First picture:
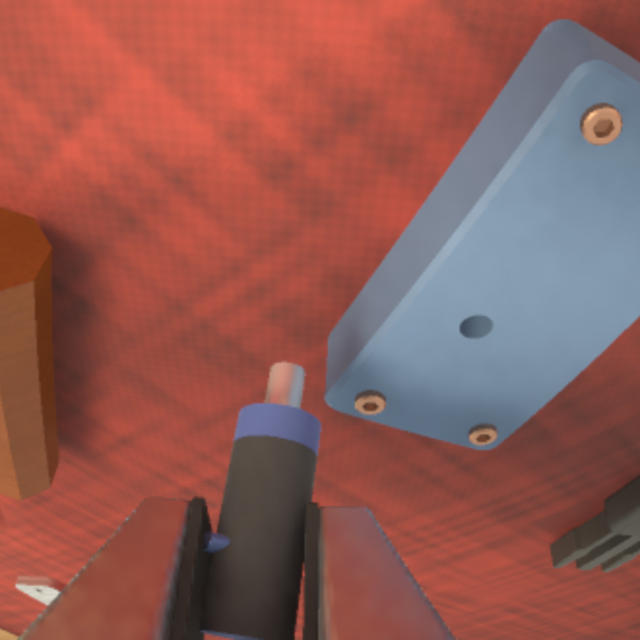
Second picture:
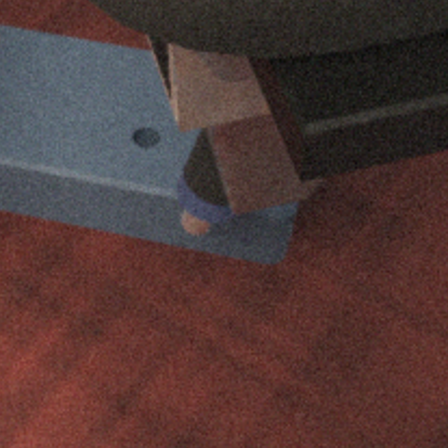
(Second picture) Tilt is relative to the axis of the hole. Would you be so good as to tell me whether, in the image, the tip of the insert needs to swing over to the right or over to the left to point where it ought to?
It needs to swing 12° over to the right.
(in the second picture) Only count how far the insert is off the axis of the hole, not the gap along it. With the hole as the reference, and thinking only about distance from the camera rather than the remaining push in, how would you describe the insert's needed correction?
Further from the camera
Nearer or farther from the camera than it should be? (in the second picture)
nearer
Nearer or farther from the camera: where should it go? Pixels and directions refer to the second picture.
farther
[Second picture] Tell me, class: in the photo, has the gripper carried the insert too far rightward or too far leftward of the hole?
It has carried it too far rightward.
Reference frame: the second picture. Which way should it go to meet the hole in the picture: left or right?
Left
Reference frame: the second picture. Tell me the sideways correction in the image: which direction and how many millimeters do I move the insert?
Left, 8.5 mm
